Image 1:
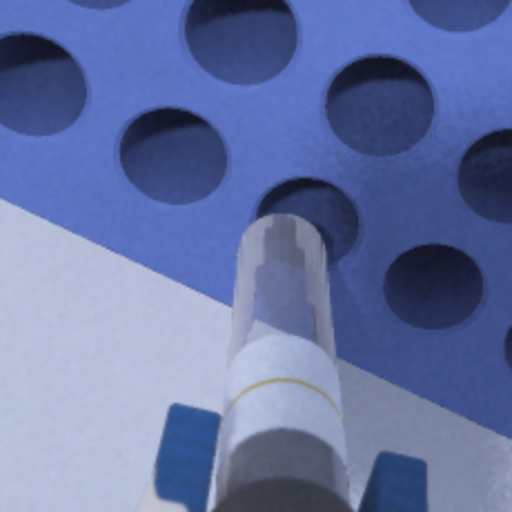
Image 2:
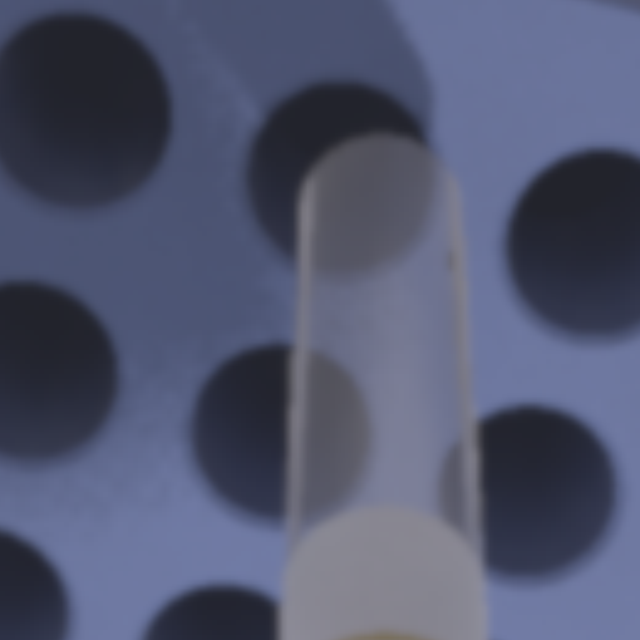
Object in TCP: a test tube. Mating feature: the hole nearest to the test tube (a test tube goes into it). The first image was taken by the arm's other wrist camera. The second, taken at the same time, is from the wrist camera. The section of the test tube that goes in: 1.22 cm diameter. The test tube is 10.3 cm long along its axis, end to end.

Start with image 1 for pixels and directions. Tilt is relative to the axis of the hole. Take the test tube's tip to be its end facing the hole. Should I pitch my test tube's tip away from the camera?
No.
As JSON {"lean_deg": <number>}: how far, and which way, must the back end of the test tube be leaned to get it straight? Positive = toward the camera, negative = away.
{"lean_deg": -14}
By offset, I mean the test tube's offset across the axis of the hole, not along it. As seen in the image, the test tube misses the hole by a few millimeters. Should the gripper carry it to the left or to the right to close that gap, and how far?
To the right, 3.1 mm
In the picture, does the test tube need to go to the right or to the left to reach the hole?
It needs to go to the right.
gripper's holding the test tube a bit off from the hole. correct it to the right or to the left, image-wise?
to the right
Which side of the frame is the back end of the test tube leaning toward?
Right
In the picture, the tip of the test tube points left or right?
left
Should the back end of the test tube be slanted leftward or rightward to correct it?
It should be slanted leftward.
